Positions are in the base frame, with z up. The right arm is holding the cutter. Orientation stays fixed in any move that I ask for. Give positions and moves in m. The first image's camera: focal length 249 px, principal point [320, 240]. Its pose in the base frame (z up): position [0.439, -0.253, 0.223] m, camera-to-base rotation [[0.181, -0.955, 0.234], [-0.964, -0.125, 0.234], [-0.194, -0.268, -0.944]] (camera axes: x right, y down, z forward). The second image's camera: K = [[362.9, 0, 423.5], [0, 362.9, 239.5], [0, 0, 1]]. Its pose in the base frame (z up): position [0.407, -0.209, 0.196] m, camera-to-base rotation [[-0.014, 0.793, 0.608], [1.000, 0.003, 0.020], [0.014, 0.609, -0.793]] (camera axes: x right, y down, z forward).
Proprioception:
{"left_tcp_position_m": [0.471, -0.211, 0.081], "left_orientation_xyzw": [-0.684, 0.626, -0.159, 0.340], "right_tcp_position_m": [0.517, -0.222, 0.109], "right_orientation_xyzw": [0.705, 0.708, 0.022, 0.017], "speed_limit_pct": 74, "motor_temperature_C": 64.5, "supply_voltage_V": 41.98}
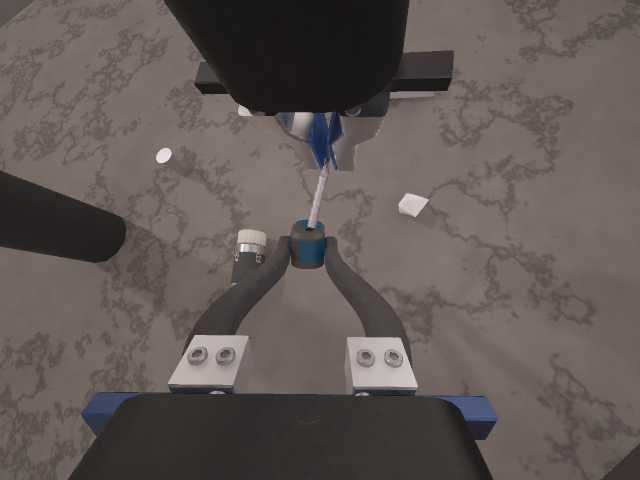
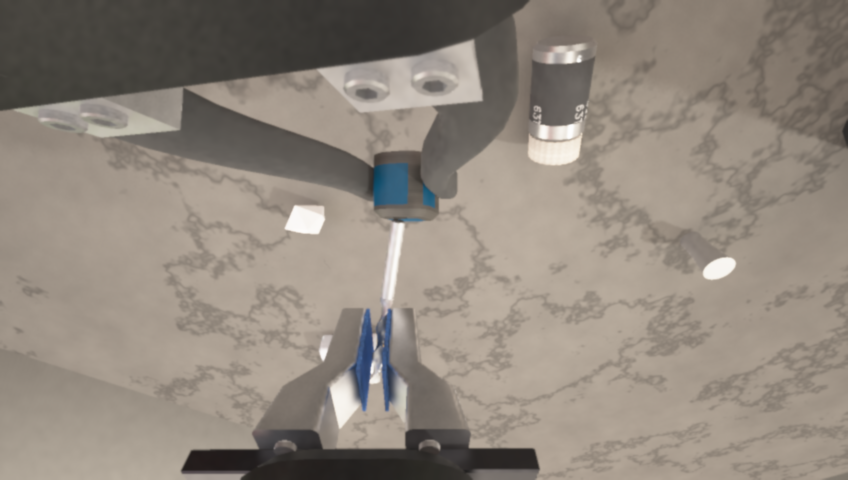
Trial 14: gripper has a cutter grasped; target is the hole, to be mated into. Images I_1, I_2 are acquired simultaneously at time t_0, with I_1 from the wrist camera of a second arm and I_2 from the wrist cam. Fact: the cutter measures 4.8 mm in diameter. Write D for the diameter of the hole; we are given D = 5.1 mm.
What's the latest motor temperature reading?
64.5 C
